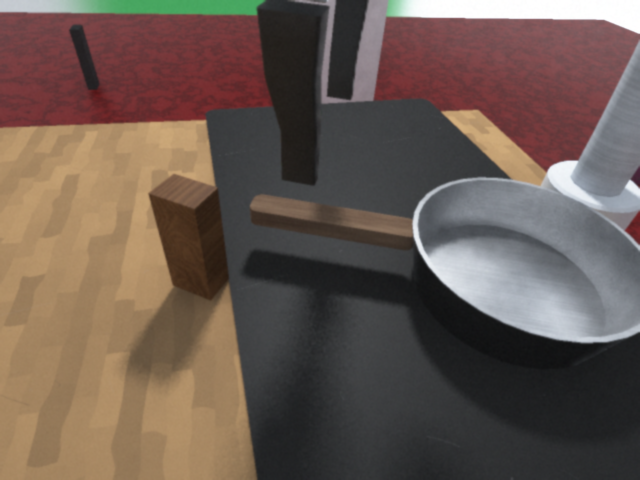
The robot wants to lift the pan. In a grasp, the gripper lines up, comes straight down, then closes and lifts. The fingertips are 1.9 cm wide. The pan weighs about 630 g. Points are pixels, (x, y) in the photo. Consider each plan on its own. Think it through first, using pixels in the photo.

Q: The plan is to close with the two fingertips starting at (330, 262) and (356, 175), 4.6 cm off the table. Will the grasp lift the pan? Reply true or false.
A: Way in: clear.
Between the pads: nothing. They close 0.3 cm short of it.
Answer: false

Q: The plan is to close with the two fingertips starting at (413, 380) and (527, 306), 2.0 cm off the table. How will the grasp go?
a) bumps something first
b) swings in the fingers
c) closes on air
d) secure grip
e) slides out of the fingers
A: Way in: clear.
The fingers overlap it by 2.7 cm from their tips.
Width at the pads: 1.6 cm
Once gripped, the pads press on it about 15° from head-on.
Weight: about 630 g
Center of mass: (502, 270), 7.7 cm horizontally from the middle of where it's gripped
That's more twist than the pads can resist.
Answer: b
